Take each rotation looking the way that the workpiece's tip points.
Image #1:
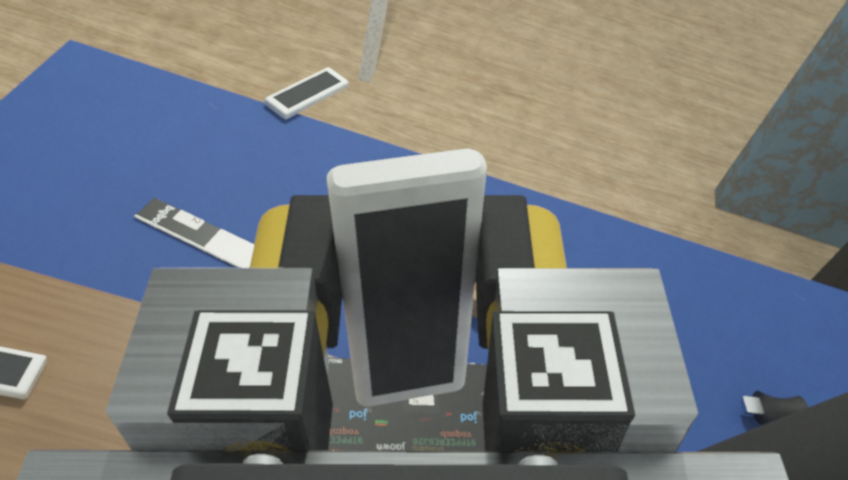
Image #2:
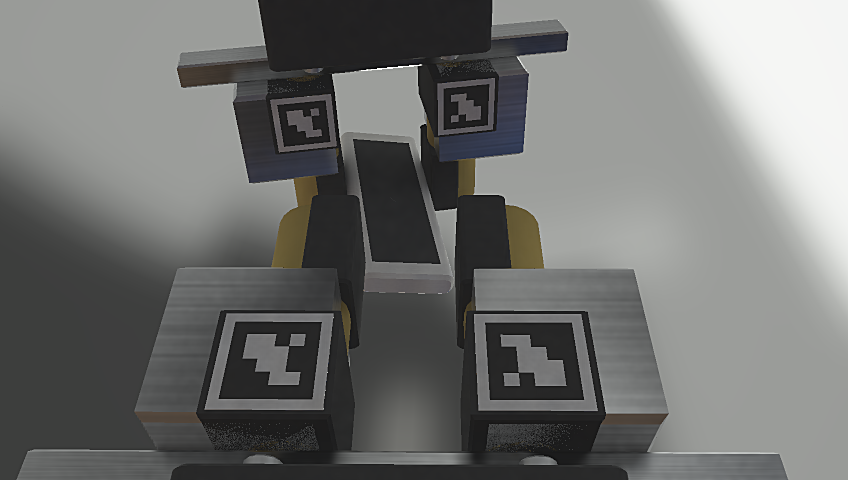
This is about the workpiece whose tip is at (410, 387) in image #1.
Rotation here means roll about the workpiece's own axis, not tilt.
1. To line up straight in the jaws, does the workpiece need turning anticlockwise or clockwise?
Clockwise
